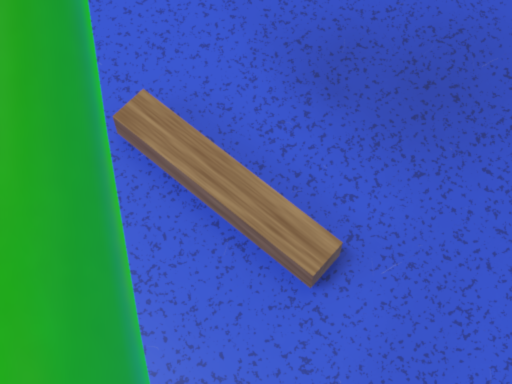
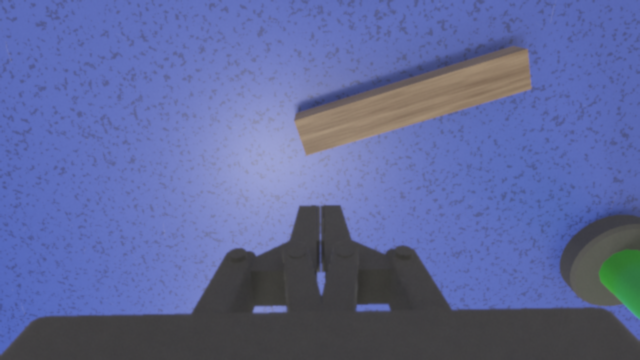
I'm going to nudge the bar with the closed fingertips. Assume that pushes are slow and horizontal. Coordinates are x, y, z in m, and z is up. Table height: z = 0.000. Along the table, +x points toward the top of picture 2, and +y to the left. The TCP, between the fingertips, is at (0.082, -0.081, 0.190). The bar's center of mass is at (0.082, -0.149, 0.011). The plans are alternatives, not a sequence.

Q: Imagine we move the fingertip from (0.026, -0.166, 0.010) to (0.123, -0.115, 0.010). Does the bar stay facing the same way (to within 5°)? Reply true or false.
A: false

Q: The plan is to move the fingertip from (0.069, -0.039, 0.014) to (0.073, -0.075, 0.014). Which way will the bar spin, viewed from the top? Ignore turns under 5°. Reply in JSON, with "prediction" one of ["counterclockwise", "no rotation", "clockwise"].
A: {"prediction": "no rotation"}

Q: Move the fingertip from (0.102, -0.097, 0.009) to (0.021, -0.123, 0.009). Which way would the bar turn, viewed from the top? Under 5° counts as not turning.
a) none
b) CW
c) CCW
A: c
